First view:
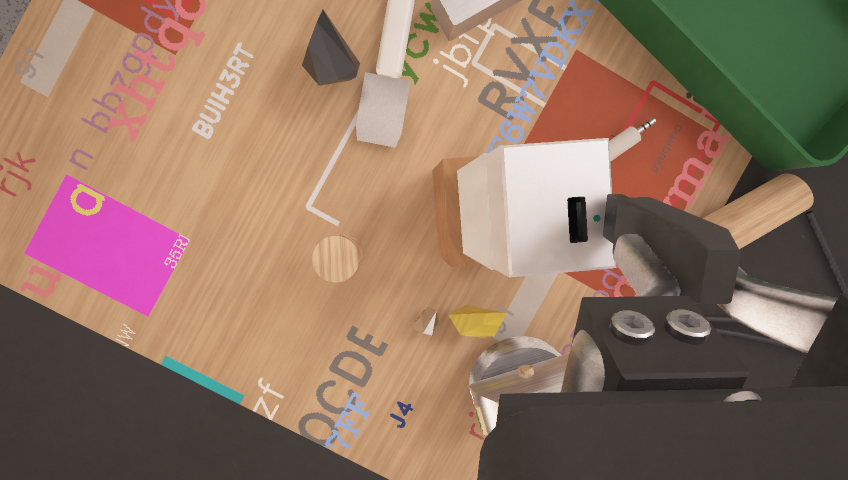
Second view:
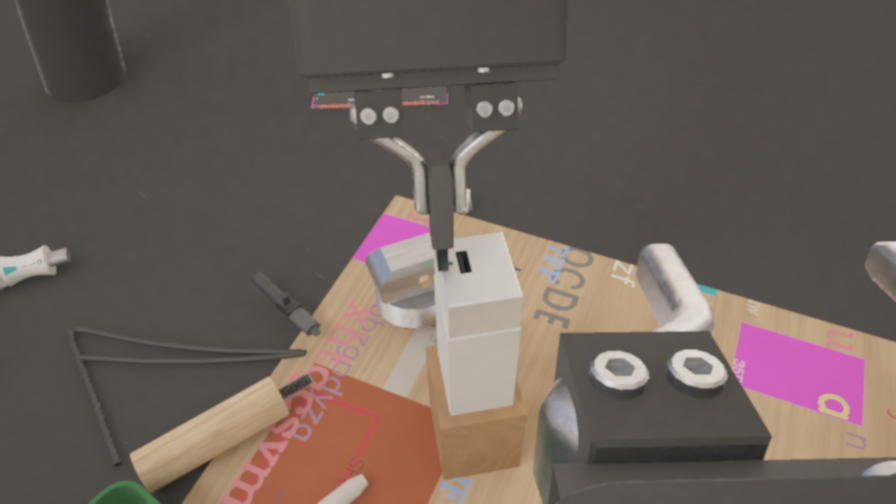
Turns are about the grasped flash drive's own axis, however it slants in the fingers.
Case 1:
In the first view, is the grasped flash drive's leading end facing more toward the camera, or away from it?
away

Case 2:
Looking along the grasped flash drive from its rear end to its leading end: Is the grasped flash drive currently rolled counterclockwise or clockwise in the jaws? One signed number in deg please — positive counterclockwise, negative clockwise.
0.0

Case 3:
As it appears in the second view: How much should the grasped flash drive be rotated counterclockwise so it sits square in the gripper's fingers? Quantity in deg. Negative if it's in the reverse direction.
0.0

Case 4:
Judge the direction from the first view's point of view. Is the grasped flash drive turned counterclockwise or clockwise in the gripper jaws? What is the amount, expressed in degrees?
0.0°
